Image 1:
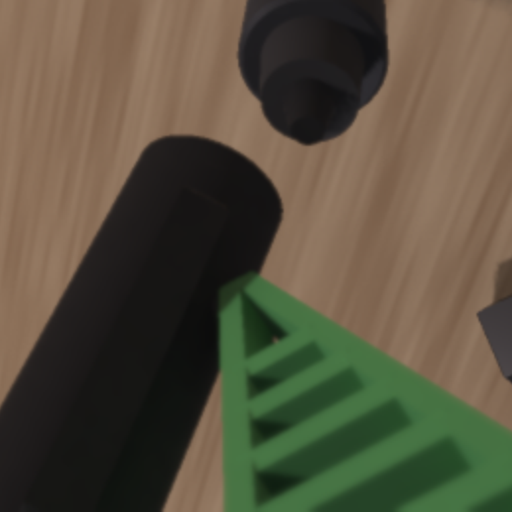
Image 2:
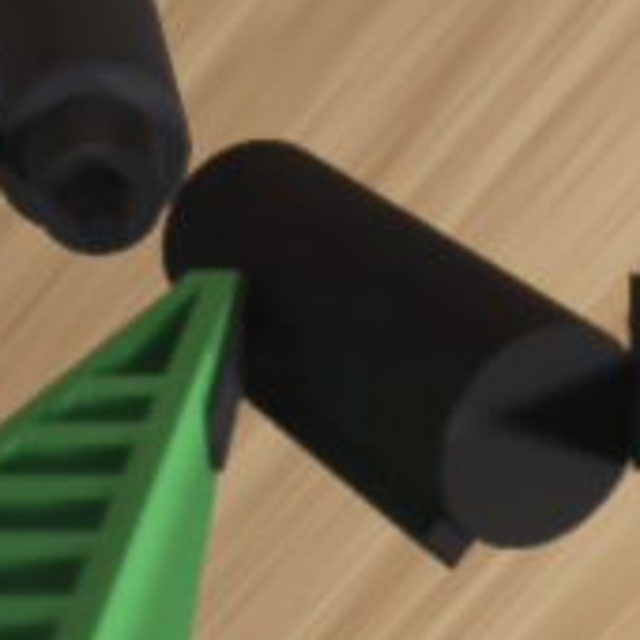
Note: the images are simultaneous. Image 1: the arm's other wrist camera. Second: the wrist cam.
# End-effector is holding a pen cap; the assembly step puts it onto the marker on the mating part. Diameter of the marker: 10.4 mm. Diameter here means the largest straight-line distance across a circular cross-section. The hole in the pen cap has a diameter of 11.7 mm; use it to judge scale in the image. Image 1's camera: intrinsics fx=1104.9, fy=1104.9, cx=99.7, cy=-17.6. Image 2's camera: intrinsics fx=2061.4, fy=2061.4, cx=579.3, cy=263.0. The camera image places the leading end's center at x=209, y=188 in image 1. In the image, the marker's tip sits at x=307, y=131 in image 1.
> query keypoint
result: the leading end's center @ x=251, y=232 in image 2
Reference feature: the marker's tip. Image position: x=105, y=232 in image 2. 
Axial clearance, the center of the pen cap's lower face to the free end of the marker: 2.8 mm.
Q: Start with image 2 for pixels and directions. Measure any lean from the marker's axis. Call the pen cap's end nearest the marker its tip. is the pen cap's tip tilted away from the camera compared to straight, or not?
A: yes
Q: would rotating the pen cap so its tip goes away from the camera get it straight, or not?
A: no
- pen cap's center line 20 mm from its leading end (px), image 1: x=122, y=370
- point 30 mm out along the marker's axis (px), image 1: x=292, y=371
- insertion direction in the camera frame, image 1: [0.20, -0.42, 0.89]
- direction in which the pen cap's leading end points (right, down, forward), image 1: [0.42, -0.60, 0.68]
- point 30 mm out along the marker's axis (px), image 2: x=143, y=463
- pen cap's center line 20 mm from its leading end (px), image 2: x=392, y=331
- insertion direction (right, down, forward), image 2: [-0.27, -0.47, 0.84]
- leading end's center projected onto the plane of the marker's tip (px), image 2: x=246, y=214
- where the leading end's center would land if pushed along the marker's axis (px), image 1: x=213, y=171
